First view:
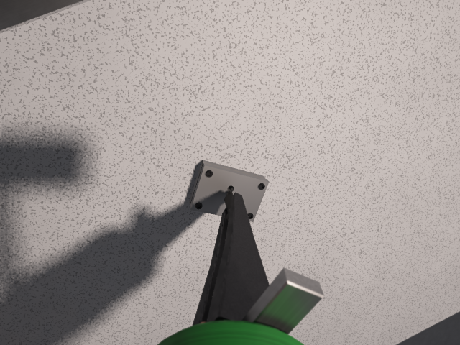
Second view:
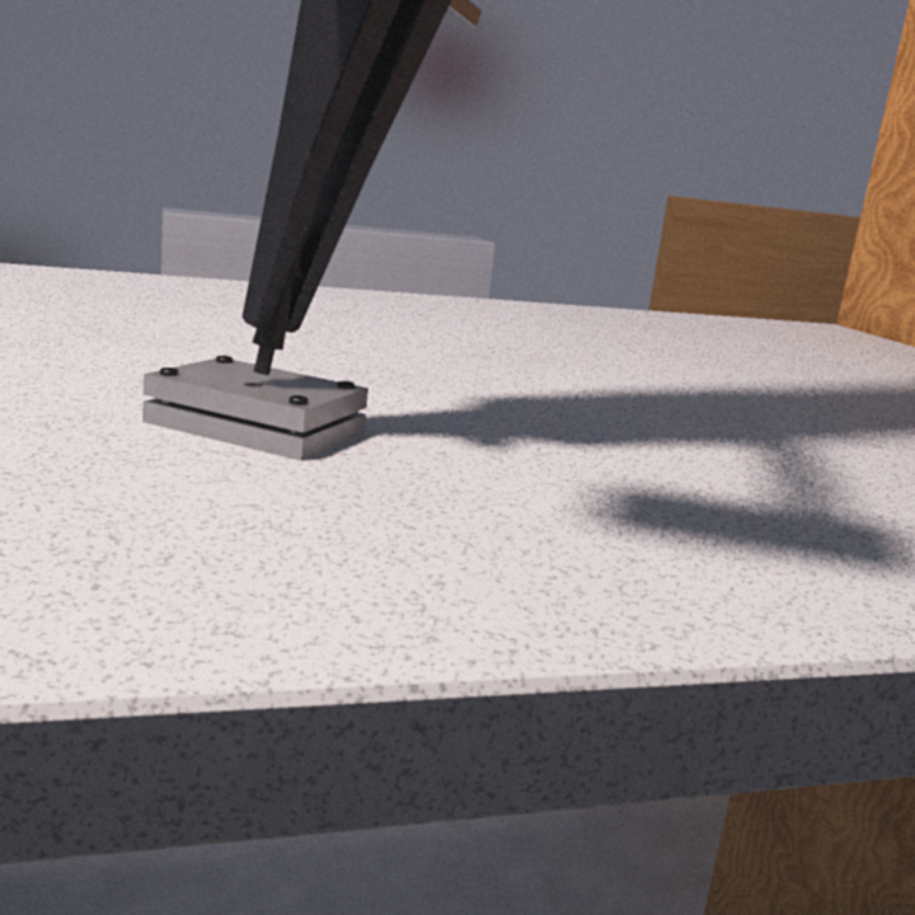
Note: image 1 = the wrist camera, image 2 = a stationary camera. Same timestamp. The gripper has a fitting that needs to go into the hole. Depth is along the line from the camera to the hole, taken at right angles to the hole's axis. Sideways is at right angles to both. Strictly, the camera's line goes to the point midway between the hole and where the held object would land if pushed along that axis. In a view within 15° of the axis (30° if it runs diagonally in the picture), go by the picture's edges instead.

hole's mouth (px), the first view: (230, 189)
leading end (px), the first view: (229, 193)
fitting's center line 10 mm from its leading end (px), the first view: (230, 200)
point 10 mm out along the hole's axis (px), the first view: (233, 193)
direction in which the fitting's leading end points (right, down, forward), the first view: [-0.08, -0.44, 0.89]
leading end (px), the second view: (261, 373)
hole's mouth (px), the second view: (253, 384)
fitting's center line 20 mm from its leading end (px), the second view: (275, 311)
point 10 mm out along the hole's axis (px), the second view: (255, 353)
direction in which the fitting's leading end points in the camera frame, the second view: [-0.26, 0.95, 0.18]
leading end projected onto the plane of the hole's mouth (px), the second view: (260, 383)
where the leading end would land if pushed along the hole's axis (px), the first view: (228, 192)
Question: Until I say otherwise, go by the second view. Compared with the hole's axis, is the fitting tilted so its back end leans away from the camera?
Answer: yes
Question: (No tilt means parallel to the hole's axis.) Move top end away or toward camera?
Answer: toward
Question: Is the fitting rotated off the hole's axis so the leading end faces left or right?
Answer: left
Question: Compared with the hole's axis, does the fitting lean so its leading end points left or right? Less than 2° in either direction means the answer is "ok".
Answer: left
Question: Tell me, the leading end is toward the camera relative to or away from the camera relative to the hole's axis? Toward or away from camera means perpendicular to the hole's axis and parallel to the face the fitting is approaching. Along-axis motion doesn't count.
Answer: away
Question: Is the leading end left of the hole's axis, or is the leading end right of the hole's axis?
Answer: right
